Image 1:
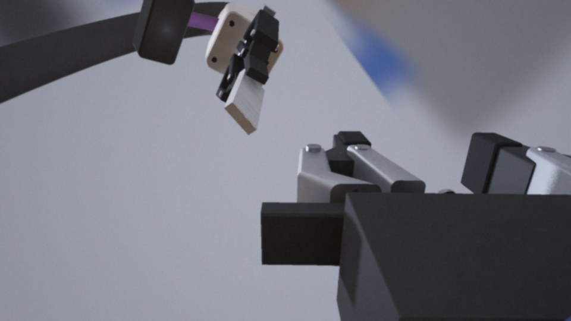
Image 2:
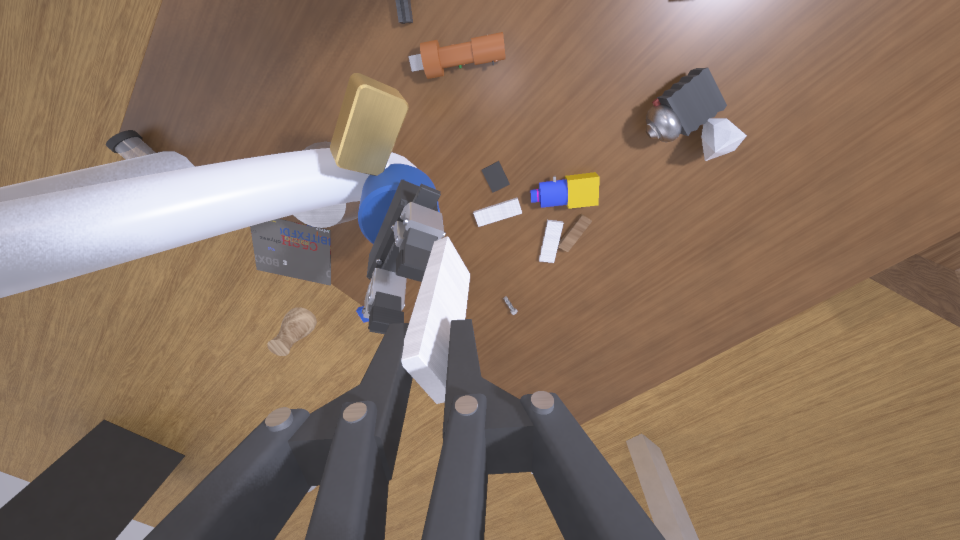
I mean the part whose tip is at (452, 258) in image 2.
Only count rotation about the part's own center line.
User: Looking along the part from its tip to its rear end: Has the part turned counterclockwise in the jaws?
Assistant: No
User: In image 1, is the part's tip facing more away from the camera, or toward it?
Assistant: Toward
